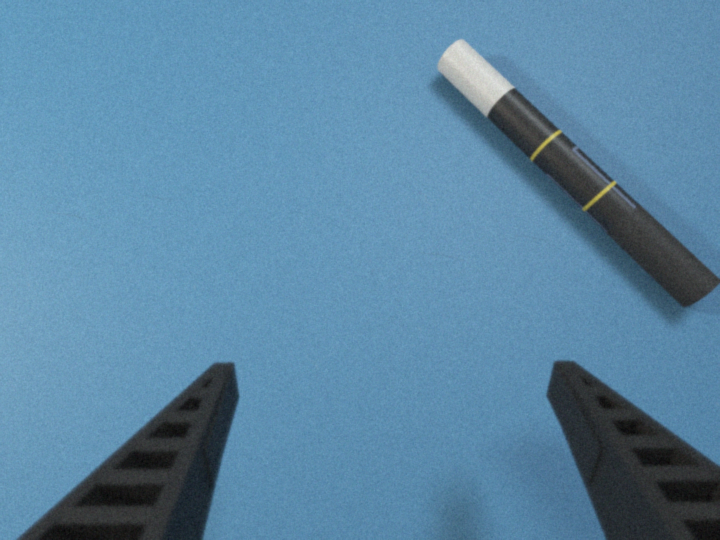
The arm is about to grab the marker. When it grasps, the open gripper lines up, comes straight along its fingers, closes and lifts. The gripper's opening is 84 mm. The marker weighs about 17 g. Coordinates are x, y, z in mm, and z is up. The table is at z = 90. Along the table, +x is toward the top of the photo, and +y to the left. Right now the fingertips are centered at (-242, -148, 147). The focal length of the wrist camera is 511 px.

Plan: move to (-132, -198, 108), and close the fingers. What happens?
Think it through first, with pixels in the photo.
Open fingertips: (402, 107) and (610, 106)
Their height above the table: 18 mm
Way in: clear.
The fingers overlap it by 4 mm from their tips.
They meet a corner or a slope.
That's too steep for friction to hold.
Answer: It slips out of the fingers as they lift.

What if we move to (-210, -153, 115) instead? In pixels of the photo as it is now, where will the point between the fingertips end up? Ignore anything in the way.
(401, 290)

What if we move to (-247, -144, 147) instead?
(381, 397)

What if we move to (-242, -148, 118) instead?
(387, 385)

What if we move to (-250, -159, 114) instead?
(422, 408)

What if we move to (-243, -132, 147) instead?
(334, 382)

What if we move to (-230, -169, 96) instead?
(441, 355)

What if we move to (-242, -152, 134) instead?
(405, 382)

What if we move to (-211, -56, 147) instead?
(68, 266)
